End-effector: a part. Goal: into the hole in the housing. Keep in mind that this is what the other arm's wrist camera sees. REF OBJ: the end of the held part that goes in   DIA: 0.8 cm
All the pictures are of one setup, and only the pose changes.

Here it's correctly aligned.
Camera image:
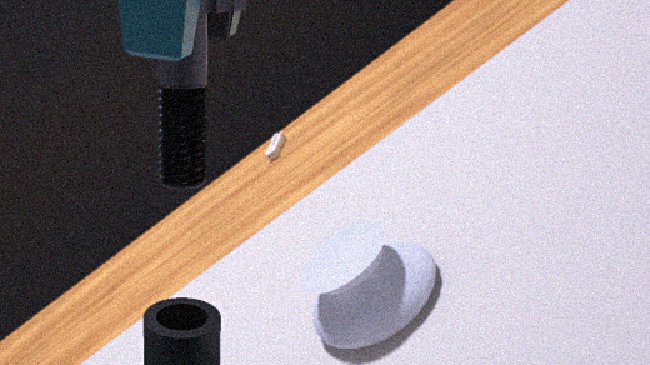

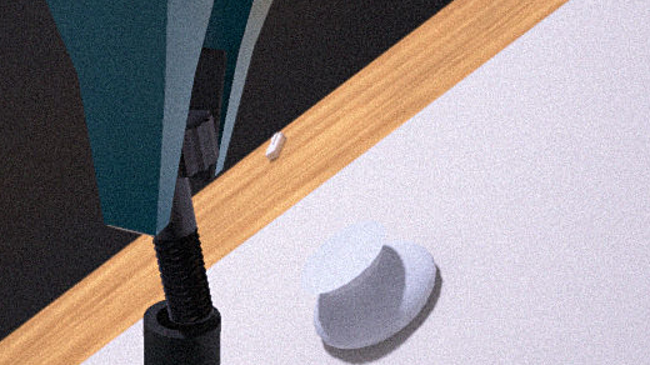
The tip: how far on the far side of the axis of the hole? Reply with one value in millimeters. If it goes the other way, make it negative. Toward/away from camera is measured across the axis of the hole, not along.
-0.6
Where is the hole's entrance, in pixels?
x=182, y=316
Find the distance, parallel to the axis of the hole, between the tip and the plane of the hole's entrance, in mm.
0.8 mm

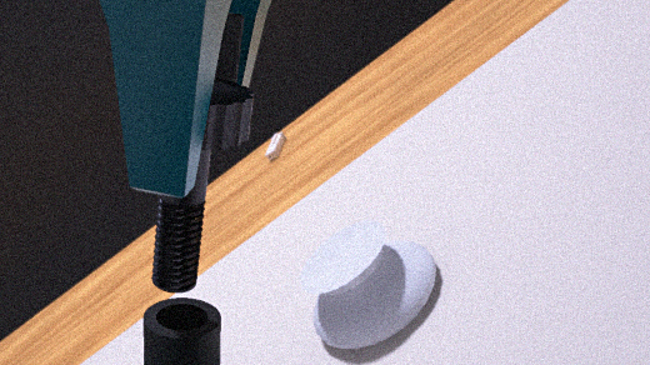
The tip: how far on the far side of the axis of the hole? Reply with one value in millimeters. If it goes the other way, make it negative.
0.4
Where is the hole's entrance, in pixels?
x=182, y=316
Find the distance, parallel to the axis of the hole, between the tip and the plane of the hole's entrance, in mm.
6.5 mm

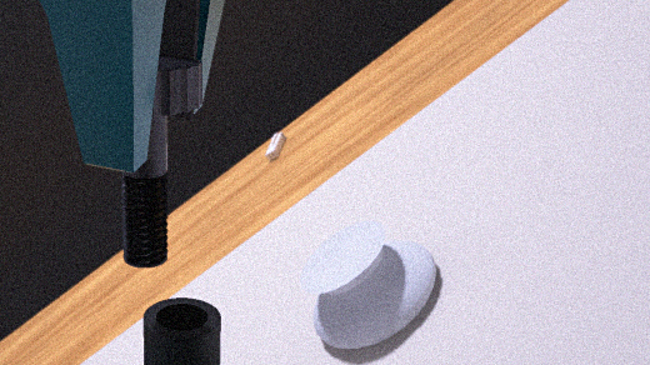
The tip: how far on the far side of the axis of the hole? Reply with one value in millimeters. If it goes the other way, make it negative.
3.2
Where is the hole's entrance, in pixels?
x=182, y=316
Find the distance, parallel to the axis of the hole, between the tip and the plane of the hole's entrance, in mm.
9.5 mm

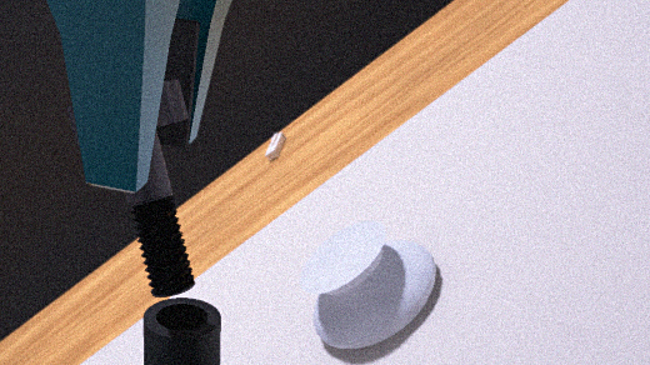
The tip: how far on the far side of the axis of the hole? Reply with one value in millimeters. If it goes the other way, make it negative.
-1.1
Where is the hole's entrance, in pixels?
x=182, y=316
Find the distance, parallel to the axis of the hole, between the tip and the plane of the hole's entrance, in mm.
5.8 mm

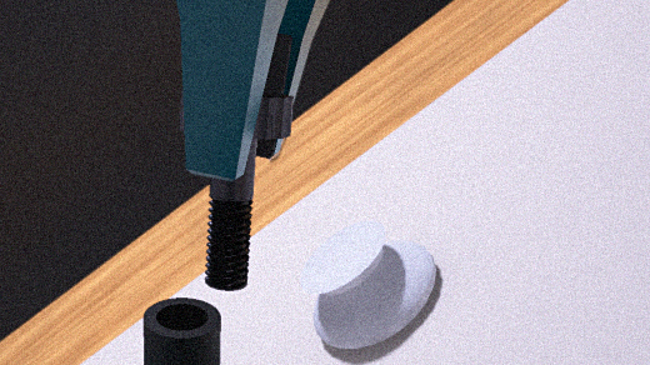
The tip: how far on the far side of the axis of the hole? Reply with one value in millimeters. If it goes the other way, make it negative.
5.4
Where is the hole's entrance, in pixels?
x=182, y=316
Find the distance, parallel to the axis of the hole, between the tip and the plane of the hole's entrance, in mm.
3.7 mm

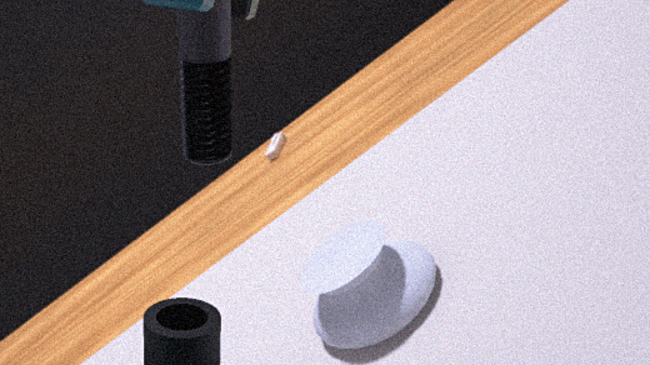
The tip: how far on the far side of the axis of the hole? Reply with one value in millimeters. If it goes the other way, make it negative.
-2.4
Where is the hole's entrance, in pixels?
x=182, y=316
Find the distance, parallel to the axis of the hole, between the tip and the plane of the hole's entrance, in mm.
30.1 mm

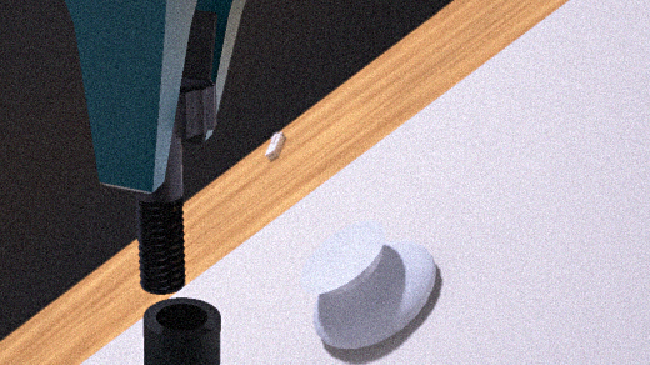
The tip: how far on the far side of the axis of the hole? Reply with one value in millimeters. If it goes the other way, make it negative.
-0.8
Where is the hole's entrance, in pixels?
x=182, y=316
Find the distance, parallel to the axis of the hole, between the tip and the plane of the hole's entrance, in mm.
6.6 mm
